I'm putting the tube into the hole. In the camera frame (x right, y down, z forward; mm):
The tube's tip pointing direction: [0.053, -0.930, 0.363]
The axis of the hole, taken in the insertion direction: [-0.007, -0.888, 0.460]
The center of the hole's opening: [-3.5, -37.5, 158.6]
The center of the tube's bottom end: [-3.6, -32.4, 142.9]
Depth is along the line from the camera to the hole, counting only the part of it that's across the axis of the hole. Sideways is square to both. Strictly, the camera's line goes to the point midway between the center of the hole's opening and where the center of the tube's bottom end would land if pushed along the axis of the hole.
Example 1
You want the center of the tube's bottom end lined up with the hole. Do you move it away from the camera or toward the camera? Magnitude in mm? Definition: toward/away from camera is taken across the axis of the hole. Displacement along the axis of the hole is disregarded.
away, 11.6 mm
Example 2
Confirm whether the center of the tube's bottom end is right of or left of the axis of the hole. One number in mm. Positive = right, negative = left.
-0.5
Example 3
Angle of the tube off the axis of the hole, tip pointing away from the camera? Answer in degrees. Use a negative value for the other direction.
-6
